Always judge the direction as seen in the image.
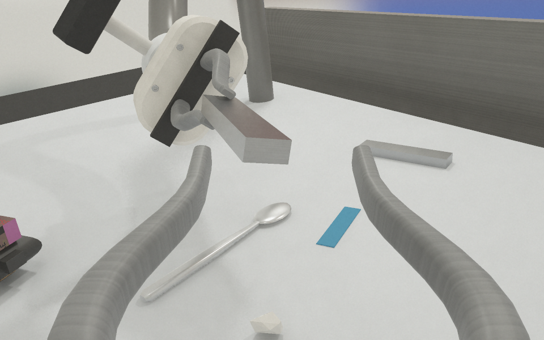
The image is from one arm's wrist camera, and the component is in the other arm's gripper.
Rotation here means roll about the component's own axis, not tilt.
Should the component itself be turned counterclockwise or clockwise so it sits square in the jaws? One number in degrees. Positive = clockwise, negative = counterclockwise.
26
